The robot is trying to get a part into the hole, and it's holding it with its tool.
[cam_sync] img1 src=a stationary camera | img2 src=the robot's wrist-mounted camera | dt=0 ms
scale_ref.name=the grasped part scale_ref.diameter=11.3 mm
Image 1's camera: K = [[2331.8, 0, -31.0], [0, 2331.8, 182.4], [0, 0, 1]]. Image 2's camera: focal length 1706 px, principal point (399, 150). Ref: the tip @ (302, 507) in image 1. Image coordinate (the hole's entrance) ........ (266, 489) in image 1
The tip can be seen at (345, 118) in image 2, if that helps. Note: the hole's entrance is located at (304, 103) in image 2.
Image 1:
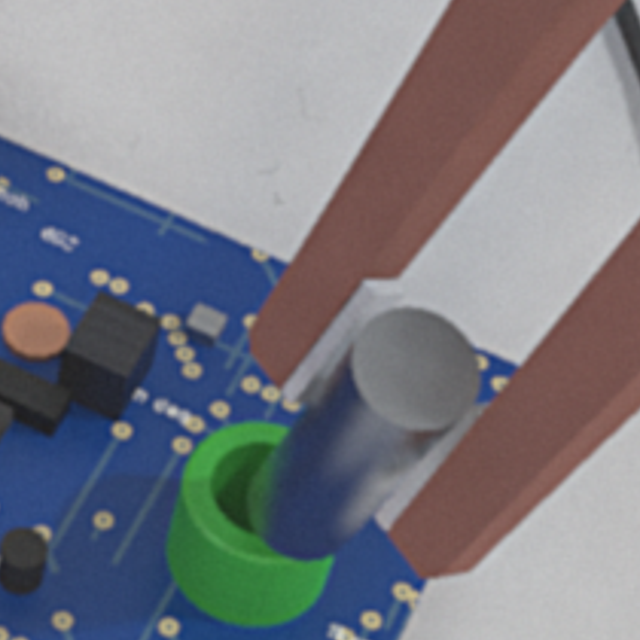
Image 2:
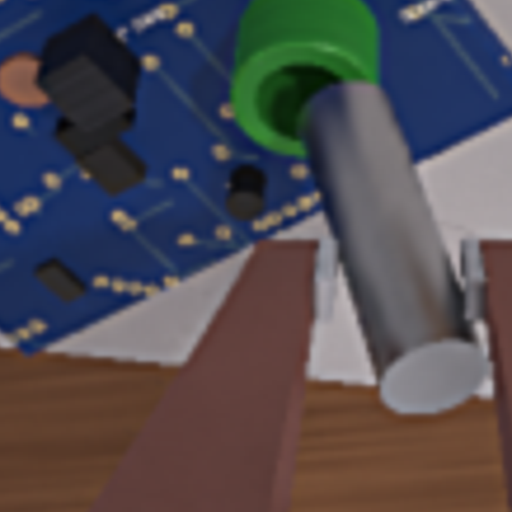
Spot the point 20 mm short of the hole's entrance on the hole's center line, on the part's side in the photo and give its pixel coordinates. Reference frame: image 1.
(302, 373)

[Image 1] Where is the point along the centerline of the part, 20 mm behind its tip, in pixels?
(356, 440)

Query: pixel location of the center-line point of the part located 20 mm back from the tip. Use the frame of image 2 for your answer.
(388, 243)

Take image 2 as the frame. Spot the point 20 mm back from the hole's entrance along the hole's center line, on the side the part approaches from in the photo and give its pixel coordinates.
(296, 219)

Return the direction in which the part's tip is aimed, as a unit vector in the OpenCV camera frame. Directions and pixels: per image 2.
[-0.25, -0.68, 0.69]

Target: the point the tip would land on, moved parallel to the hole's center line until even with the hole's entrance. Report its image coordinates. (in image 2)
(346, 100)

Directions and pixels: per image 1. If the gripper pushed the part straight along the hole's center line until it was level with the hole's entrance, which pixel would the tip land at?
(296, 524)

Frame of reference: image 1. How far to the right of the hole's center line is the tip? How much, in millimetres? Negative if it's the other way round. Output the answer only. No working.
3.9

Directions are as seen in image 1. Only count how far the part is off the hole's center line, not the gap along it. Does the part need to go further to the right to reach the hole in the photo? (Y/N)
N

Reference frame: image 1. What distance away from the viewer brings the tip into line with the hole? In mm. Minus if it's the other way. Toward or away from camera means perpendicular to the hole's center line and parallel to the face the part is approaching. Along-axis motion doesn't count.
3.0

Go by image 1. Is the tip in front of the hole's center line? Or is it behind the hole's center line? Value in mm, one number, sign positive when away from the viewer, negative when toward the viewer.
-3.0

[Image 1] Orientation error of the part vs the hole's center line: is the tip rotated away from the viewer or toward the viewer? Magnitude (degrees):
13° away

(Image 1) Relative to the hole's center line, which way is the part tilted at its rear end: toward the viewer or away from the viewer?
Toward

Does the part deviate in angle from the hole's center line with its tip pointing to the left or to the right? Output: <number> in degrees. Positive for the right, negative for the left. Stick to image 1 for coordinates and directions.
-8

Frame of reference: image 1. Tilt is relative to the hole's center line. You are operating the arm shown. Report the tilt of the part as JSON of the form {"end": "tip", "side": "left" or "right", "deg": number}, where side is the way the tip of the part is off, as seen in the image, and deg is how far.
{"end": "tip", "side": "left", "deg": 8}
